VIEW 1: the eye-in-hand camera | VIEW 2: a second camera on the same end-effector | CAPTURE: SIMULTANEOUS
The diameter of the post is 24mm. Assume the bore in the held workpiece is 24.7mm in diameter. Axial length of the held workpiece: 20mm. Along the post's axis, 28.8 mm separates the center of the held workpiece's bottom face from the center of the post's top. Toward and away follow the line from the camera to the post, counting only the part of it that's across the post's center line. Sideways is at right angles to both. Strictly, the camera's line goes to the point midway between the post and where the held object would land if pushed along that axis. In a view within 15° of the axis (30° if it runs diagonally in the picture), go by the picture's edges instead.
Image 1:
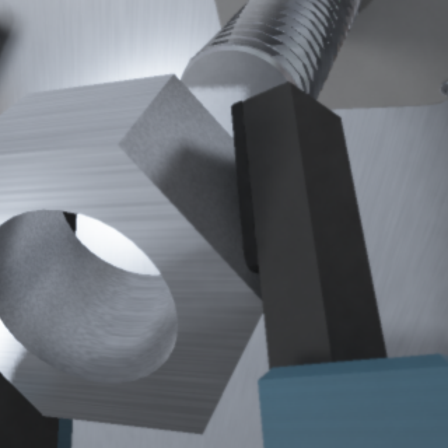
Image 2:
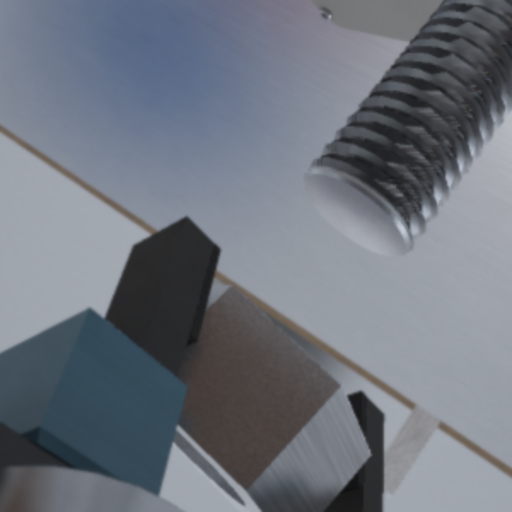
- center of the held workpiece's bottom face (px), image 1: (134,205)
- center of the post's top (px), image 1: (236,107)
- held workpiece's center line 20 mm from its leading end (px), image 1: (76,298)
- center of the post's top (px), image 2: (353,216)
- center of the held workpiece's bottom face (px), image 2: (275,364)
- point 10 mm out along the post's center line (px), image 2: (321,259)
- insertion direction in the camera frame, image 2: [0.59, -0.77, 0.26]
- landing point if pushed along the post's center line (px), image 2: (369,239)
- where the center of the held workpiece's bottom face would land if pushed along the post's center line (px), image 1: (205,114)
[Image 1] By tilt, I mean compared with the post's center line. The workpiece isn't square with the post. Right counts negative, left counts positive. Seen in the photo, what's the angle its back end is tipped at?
-4°
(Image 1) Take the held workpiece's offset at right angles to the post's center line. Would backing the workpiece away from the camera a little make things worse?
Yes
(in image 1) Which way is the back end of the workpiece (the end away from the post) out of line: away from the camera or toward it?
Toward it
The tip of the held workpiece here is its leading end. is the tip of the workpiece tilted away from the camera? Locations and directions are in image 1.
yes
